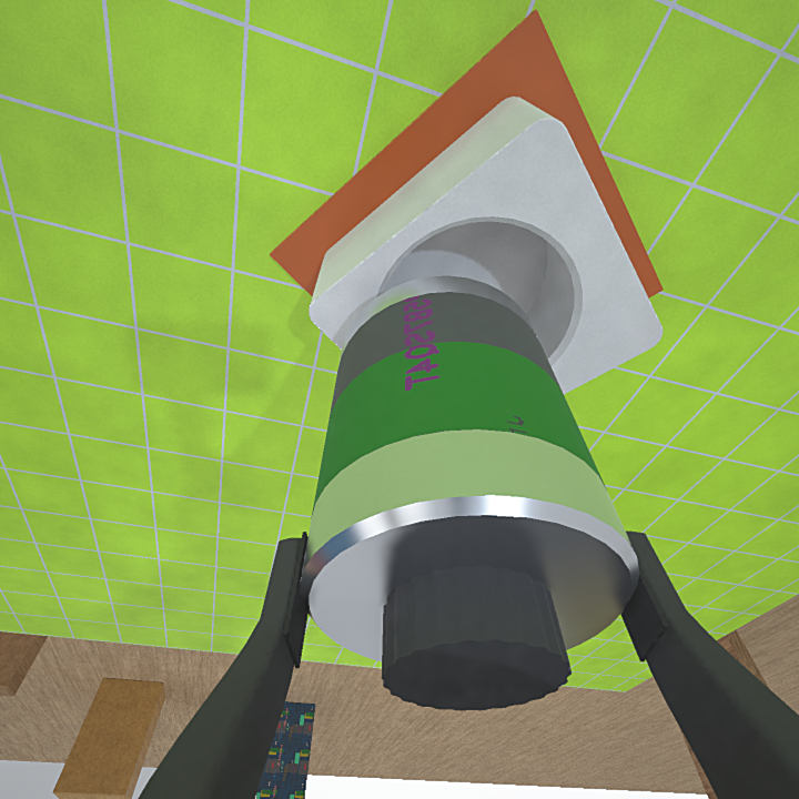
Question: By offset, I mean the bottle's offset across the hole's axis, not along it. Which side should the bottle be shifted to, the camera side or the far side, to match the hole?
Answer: The camera side, 6.4 mm.

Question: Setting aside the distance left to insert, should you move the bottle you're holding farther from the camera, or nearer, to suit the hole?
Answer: Nearer

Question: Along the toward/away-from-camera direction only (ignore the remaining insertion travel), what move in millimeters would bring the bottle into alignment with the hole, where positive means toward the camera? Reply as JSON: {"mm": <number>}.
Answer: {"mm": 6.4}

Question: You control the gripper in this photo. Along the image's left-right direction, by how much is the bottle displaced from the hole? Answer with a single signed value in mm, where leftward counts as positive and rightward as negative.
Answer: +15.3 mm
